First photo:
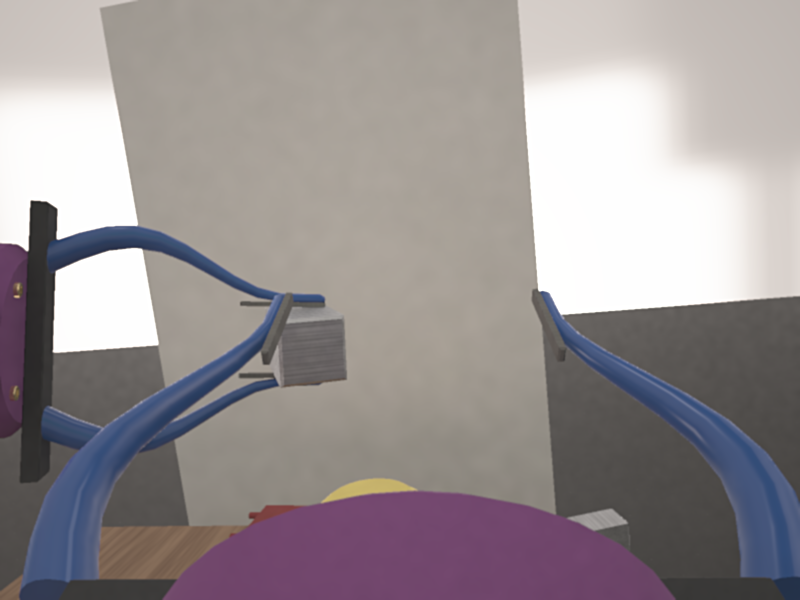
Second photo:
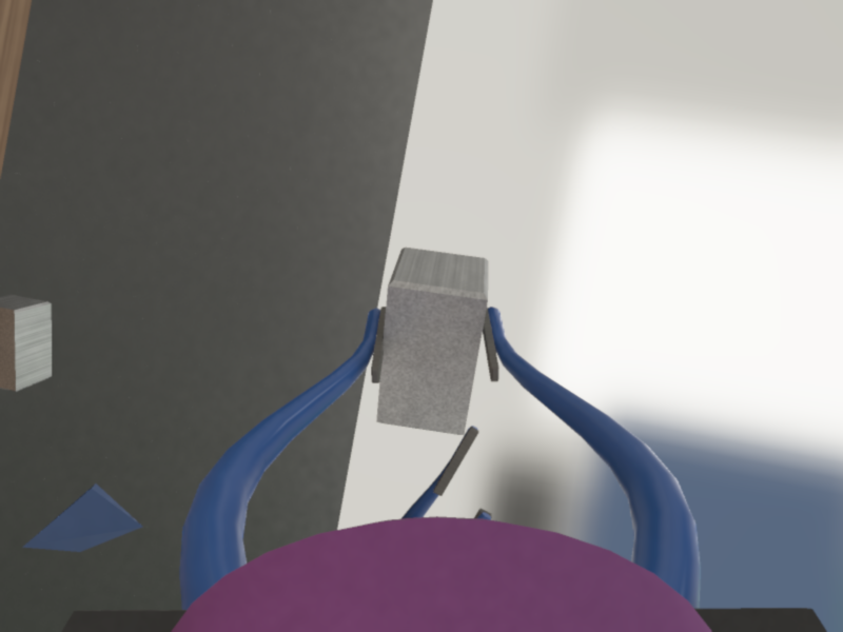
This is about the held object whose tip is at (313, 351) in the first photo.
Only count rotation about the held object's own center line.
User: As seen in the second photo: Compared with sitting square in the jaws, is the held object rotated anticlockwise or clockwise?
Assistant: Clockwise

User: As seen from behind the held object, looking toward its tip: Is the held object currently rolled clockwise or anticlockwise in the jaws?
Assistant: Clockwise

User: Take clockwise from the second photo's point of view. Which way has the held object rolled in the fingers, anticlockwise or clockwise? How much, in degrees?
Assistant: Clockwise, 5°

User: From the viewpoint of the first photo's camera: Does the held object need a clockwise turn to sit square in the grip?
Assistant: Yes

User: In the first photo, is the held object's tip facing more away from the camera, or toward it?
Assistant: Toward

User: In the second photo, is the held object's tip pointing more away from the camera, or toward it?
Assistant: Away
